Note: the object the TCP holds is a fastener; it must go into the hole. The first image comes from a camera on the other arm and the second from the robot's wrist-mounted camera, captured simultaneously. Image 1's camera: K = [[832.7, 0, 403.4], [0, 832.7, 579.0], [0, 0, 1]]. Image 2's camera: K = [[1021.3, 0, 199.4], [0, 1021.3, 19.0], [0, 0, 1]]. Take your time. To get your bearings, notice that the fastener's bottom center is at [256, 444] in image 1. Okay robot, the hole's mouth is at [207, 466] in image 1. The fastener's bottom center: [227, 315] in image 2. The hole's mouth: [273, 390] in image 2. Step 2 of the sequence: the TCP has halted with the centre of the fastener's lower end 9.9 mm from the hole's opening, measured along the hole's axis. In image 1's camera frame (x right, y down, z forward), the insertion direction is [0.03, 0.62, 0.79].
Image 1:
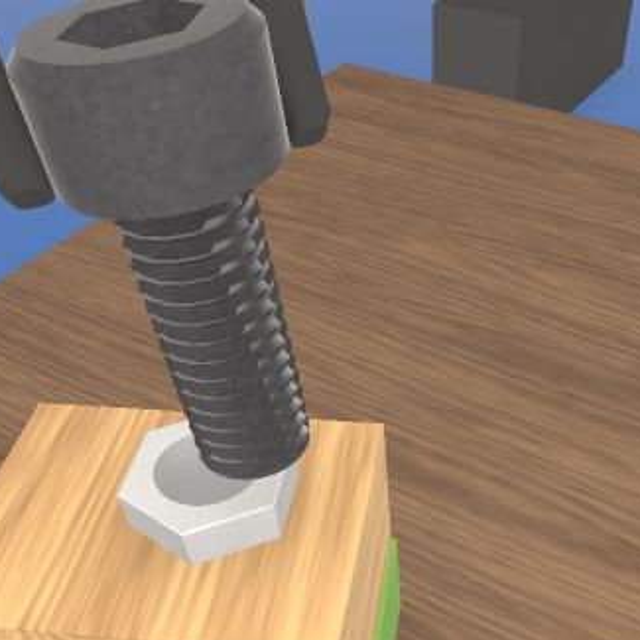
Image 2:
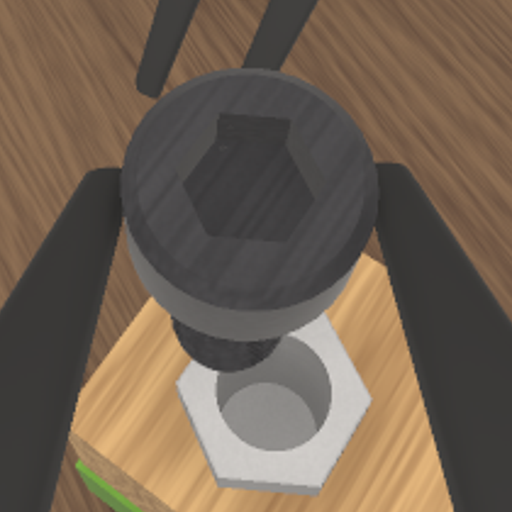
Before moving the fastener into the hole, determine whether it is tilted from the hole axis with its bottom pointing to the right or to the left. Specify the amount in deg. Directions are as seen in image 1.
right, 3°
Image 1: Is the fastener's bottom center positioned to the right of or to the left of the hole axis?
right
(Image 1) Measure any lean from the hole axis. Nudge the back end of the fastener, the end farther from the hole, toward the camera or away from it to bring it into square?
Toward the camera
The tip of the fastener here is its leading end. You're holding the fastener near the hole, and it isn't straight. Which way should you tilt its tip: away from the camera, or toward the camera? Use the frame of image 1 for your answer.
away
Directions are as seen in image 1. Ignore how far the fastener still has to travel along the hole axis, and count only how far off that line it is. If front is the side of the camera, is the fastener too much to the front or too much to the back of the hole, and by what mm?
Too much to the front, 8.3 mm.
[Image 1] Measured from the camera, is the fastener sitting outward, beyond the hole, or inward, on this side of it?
Inward
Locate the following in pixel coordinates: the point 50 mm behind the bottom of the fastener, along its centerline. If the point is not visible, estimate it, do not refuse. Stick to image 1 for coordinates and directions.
[168, 148]
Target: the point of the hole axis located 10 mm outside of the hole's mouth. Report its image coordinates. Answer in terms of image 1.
[195, 426]
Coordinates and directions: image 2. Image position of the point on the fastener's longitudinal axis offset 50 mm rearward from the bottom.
[244, 216]
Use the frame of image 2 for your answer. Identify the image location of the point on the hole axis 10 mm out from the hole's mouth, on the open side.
[276, 374]
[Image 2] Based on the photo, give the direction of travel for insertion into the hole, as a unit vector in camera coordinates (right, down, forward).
[0.02, 0.56, 0.83]
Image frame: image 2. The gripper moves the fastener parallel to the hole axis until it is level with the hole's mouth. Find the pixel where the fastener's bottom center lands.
[227, 333]
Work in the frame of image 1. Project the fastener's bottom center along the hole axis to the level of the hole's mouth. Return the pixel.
[265, 484]
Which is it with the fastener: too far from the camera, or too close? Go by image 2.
Too far from the camera, 9.1 mm.
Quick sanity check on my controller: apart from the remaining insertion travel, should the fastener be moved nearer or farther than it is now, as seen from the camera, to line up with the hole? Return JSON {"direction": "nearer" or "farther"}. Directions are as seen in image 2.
{"direction": "nearer"}
